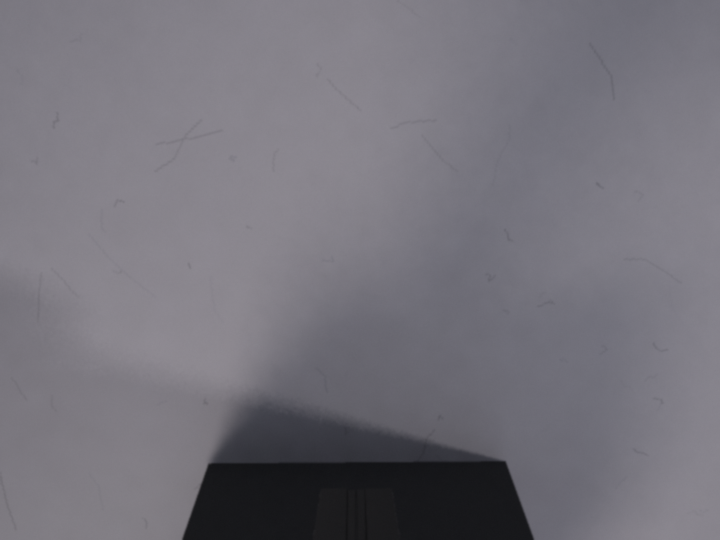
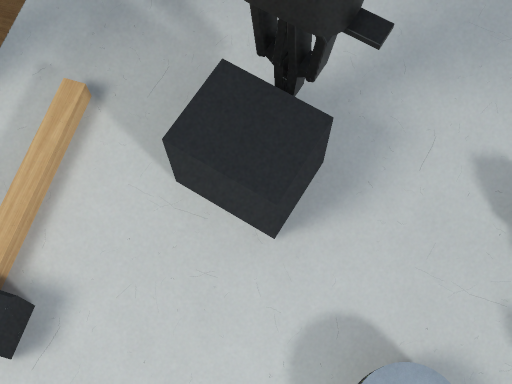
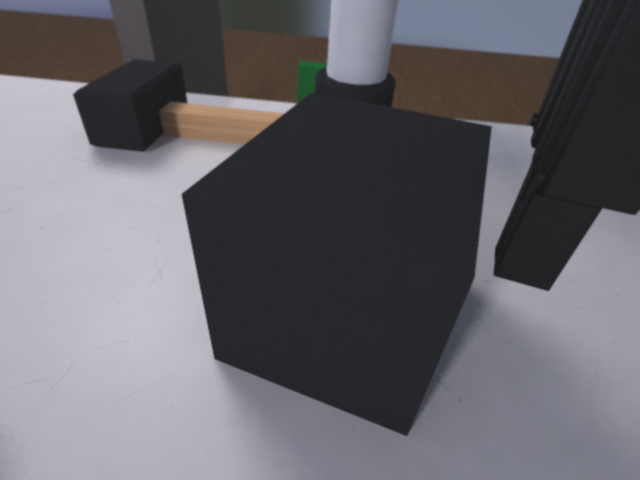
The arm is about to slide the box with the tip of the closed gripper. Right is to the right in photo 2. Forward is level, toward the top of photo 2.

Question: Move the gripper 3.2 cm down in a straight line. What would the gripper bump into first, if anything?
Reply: Nothing
